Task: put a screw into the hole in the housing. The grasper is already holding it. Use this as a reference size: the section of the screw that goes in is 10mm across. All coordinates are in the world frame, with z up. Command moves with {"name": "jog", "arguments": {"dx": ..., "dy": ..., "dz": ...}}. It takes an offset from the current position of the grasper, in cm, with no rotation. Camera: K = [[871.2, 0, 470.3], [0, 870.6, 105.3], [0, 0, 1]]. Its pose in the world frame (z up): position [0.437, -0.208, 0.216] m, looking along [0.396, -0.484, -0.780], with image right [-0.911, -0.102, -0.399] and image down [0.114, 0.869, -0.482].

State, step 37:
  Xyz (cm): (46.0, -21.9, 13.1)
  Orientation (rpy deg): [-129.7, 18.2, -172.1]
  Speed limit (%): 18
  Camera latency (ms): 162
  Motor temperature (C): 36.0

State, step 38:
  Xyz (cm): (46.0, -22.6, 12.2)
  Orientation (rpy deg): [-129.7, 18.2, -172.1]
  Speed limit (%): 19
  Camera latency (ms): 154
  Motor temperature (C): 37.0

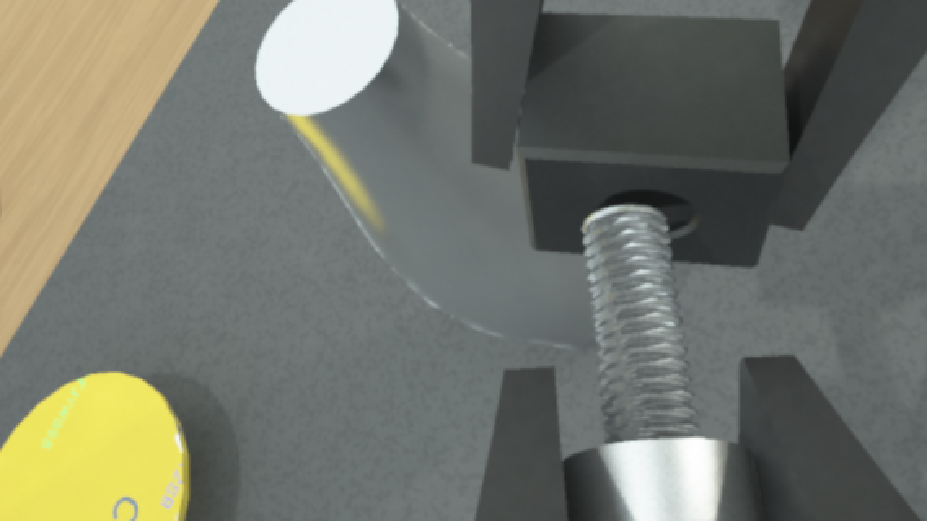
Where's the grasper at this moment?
(46.0, -22.6, 12.2)
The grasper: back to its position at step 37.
{"name": "jog", "arguments": {"dx": 0.0, "dy": 0.7, "dz": 0.9}}
